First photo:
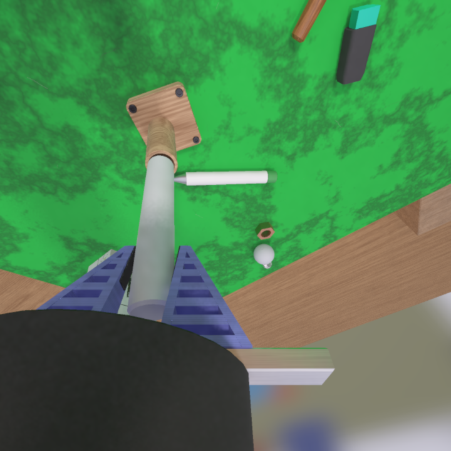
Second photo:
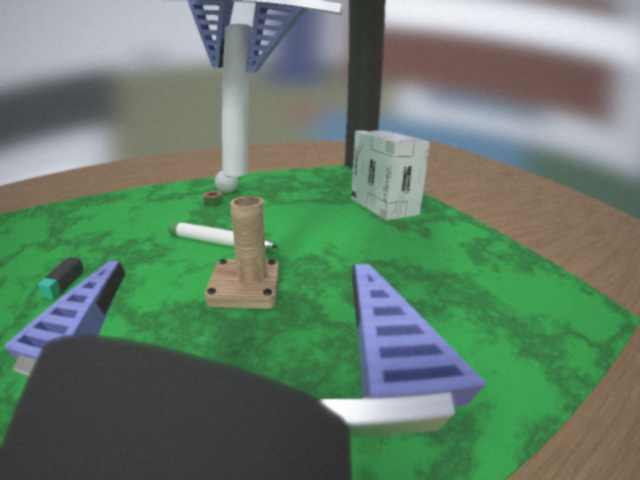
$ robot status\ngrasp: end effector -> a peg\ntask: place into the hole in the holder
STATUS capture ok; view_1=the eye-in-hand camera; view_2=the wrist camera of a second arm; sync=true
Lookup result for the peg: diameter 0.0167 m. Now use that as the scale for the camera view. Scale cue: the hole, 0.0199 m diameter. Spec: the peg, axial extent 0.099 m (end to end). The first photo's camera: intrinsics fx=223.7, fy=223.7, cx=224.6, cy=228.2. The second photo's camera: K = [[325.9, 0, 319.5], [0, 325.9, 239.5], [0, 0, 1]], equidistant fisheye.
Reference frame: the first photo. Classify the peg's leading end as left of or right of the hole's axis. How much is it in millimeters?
0.5 mm left
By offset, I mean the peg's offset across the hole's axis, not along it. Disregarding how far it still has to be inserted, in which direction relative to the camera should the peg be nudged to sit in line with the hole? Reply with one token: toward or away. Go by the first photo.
away
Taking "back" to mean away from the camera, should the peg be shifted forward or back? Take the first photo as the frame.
back
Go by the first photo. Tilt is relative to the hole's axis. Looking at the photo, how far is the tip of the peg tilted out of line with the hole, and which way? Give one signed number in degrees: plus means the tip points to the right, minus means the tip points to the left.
2.1°
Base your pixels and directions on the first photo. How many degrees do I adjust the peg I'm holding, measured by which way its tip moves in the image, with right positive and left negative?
-2.1°
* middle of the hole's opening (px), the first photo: (161, 165)
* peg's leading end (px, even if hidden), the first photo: (161, 166)
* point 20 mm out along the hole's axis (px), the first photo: (161, 180)
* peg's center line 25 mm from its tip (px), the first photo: (159, 189)
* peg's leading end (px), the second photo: (235, 174)
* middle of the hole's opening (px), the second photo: (246, 201)
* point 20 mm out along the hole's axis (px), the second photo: (245, 175)
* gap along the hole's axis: 23.6 mm
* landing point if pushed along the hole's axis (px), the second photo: (237, 207)
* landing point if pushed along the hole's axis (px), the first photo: (160, 149)
